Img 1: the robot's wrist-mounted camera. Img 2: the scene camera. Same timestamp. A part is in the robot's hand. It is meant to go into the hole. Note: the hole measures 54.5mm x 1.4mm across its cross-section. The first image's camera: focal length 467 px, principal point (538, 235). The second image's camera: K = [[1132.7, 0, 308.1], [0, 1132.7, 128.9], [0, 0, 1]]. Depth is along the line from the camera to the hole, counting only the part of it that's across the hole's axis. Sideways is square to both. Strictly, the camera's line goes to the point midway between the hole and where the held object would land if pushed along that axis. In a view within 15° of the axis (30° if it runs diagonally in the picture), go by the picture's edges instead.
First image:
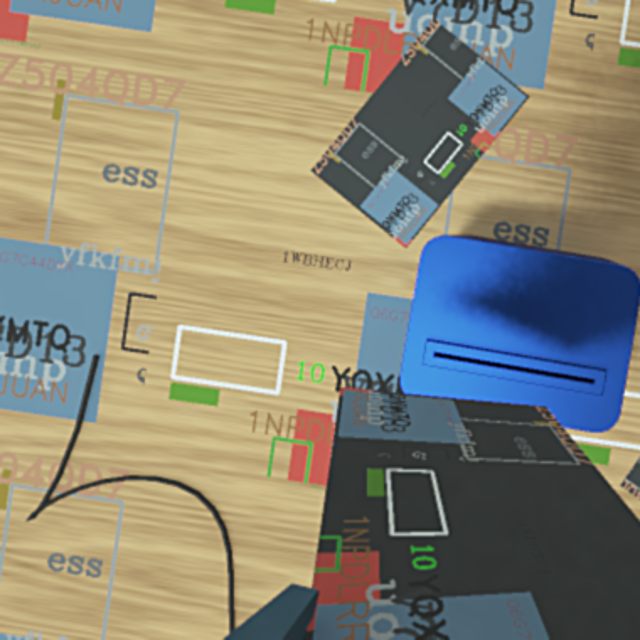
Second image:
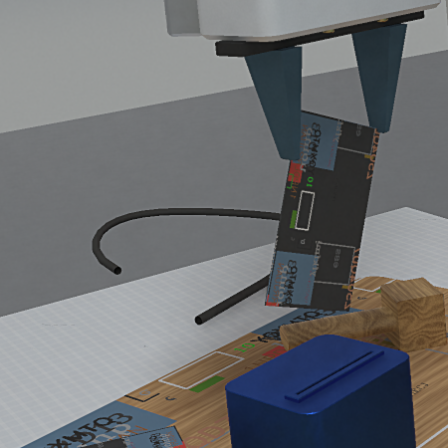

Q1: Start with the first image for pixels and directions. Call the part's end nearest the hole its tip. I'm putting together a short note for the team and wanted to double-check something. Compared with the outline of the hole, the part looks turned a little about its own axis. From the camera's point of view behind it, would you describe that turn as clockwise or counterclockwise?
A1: Clockwise
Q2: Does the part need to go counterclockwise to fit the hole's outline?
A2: Yes
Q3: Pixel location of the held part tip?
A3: (450, 398)
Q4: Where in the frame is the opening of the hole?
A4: (514, 368)
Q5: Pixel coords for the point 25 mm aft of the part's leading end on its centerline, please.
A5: (470, 448)
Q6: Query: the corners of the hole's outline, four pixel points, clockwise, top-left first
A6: (437, 352), (591, 379), (591, 383), (436, 356)
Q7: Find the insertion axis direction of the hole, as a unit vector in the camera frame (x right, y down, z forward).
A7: [0.01, -0.01, 1.00]
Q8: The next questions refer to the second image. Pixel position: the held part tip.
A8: (308, 308)
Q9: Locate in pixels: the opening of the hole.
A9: (335, 371)
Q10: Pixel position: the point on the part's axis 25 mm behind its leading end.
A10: (318, 253)
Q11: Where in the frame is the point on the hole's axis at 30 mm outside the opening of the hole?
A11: (330, 310)
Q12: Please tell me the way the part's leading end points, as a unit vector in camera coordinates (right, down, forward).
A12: [-0.17, 0.98, -0.05]
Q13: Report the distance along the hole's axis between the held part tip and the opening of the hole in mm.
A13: 35.9 mm
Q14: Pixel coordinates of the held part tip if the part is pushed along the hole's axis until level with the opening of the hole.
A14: (315, 383)
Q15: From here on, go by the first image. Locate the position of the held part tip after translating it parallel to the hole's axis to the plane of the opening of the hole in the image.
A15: (471, 360)
